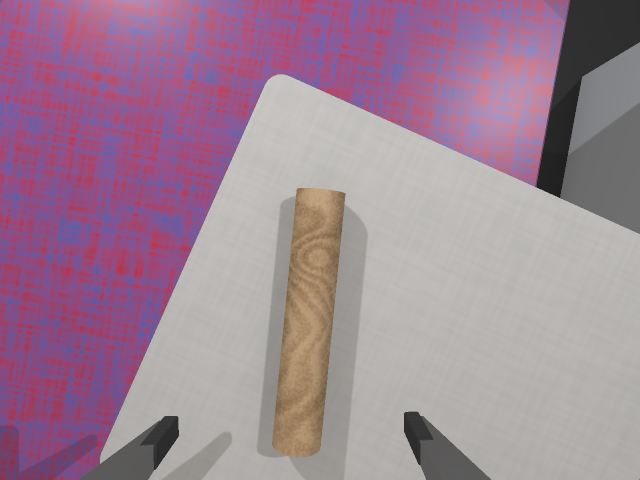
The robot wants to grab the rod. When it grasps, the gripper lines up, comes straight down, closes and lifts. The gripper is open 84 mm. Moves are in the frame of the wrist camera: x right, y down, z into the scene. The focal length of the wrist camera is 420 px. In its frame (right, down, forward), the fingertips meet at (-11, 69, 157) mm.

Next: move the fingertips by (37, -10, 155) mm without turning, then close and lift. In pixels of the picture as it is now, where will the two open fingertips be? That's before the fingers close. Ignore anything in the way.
(299, 320) and (412, 318)

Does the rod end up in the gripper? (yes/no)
no

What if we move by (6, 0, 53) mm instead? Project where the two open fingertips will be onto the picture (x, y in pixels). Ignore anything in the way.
(227, 379) and (395, 376)

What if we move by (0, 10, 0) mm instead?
(179, 453) and (403, 449)

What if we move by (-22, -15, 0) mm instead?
(119, 385) and (344, 381)

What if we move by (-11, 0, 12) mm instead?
(161, 412) and (370, 409)
